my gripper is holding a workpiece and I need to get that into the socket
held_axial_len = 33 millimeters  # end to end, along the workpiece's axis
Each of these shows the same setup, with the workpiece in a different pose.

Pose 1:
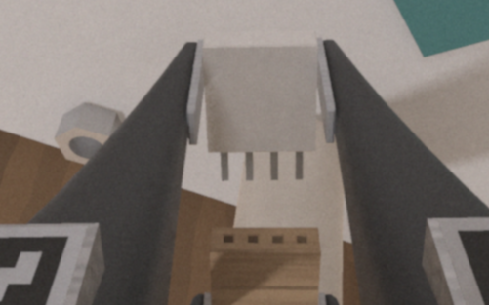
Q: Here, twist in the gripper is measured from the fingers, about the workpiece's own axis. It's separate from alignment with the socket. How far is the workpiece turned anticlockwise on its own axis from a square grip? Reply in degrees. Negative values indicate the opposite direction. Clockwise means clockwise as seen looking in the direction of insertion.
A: 0
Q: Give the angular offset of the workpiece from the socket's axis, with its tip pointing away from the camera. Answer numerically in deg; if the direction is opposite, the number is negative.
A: 0
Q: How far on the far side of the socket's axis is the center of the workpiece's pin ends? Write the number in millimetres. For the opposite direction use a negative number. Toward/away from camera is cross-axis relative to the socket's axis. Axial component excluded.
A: 5
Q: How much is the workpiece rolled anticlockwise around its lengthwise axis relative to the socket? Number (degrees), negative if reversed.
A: 0
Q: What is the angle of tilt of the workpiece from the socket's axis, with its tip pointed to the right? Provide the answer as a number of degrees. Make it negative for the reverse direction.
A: 1
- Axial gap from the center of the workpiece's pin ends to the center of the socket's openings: 12 mm

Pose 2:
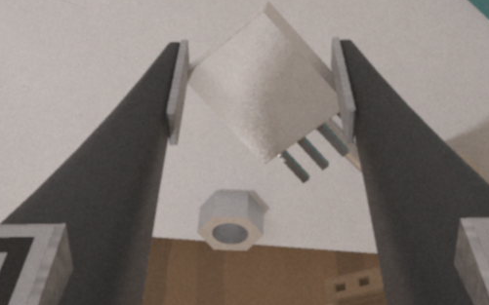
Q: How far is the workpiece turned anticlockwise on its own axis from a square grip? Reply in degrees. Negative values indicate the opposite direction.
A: -14
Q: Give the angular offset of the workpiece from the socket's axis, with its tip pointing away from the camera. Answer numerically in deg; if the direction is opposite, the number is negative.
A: -9
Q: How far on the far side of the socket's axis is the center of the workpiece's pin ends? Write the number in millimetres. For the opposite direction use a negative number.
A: 0
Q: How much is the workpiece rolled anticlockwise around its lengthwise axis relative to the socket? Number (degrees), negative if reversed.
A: -8
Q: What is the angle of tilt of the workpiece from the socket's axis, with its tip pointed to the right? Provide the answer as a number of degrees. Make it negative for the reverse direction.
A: 23
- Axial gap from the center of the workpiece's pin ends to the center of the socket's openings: 30 mm

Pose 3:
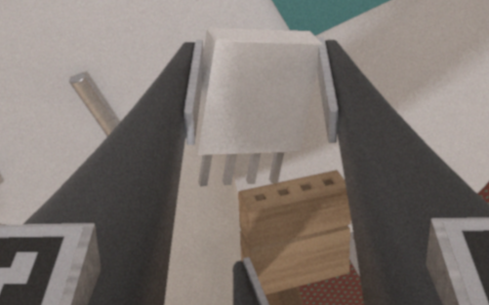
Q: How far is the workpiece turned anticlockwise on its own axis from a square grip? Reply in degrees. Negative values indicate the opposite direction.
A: 19
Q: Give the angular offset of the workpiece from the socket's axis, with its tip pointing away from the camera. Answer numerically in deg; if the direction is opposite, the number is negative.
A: -3
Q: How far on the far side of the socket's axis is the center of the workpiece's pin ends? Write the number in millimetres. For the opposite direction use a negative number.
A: -3
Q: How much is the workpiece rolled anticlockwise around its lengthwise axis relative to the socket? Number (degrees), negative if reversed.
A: 0
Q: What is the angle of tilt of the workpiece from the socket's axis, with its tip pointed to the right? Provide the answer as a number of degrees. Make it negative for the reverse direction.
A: -11
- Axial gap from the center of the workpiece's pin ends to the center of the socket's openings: 4 mm
